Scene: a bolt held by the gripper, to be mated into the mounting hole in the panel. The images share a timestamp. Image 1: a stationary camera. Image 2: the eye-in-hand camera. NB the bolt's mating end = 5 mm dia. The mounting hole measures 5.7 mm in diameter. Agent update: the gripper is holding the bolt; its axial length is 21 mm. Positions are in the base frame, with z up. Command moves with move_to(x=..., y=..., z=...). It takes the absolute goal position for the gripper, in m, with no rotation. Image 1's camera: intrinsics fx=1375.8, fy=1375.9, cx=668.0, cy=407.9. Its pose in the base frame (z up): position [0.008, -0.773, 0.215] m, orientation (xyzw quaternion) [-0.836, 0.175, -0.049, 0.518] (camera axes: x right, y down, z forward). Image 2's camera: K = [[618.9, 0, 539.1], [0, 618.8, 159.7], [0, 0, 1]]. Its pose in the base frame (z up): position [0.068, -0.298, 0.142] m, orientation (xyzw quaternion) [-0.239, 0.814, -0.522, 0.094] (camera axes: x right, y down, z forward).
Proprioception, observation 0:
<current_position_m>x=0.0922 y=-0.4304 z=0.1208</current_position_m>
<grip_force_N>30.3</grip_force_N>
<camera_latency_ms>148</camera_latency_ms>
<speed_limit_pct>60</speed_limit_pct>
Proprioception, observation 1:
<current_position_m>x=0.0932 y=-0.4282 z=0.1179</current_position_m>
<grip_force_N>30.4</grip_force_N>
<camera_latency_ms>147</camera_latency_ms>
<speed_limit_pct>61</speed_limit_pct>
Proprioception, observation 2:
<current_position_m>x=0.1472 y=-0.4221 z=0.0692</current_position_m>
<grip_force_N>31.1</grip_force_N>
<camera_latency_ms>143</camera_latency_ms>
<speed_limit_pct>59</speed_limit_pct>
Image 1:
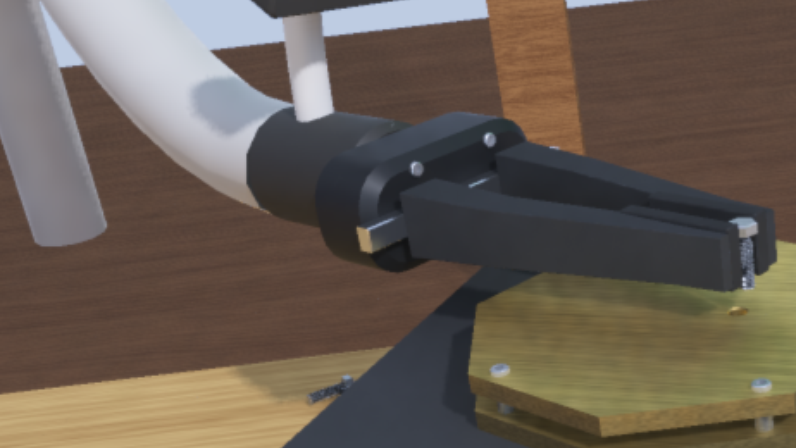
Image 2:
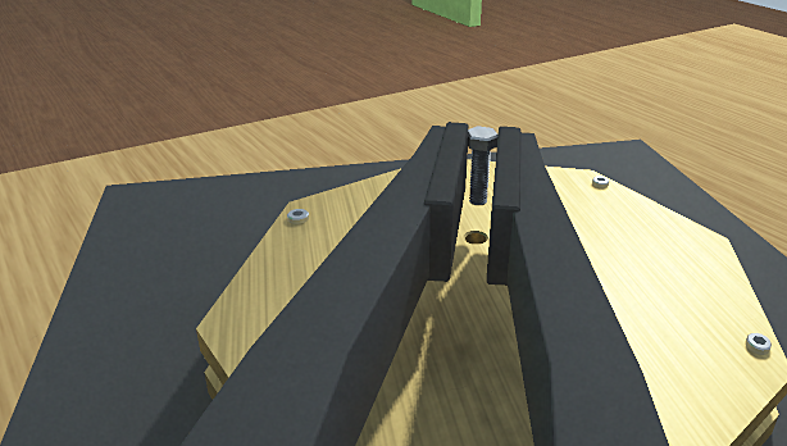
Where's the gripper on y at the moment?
-0.4221 m

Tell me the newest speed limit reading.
59%
